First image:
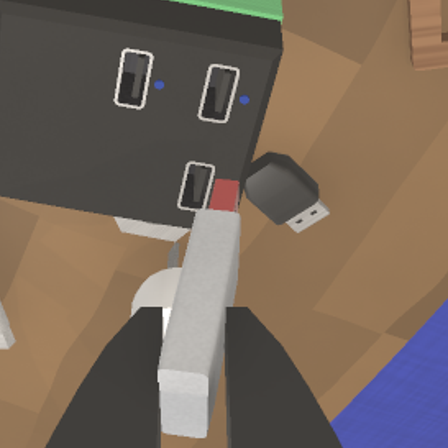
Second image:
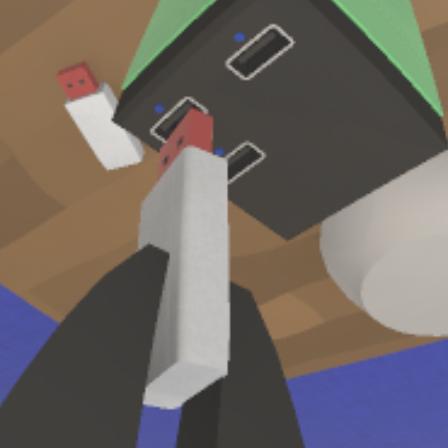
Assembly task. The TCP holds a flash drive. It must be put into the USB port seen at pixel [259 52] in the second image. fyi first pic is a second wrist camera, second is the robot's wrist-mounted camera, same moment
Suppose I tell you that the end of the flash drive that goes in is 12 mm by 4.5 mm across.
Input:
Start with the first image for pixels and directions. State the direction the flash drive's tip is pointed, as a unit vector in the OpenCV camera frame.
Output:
[0.16, -0.54, 0.83]
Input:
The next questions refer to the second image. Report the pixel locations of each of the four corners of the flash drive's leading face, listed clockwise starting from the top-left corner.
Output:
(191, 106), (213, 116), (181, 157), (159, 149)
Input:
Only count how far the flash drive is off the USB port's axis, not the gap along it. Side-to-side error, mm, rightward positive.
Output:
-10.6 mm
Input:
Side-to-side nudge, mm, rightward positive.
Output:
10.6 mm
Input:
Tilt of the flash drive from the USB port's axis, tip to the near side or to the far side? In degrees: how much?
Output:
near side, 4°
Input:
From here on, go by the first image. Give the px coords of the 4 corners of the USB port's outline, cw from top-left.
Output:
(189, 163), (212, 167), (201, 210), (179, 206)
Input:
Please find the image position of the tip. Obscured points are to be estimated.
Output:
(226, 203)
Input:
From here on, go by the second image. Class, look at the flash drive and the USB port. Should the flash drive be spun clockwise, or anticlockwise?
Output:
clockwise
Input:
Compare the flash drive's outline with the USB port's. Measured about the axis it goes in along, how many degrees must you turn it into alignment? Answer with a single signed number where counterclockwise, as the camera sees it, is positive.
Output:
-10 degrees
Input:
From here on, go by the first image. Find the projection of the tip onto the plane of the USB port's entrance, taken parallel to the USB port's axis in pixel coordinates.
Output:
(227, 145)
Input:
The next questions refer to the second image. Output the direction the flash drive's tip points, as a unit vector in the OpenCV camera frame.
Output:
[-0.07, -0.90, 0.43]
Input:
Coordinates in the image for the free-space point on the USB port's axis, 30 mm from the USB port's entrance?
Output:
(247, 149)
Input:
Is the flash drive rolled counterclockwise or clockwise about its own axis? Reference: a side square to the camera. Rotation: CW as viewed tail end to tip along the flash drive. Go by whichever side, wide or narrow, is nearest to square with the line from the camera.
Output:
clockwise
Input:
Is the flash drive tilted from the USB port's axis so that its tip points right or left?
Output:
left
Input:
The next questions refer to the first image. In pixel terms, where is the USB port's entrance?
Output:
(195, 187)
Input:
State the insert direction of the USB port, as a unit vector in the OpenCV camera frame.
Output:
[0.04, -0.56, 0.82]
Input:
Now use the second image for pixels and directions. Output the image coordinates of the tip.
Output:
(185, 132)
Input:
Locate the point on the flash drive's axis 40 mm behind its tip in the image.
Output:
(177, 331)
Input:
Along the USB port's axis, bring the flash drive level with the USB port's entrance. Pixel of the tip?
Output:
(199, 77)
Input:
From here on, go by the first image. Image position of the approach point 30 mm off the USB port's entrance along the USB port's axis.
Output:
(190, 287)
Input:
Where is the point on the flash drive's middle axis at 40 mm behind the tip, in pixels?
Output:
(192, 363)
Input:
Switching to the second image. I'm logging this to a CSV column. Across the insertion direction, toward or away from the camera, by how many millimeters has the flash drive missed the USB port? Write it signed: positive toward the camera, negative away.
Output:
-8.1
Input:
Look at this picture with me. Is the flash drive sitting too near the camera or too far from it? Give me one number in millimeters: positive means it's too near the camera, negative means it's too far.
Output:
-8.1 mm
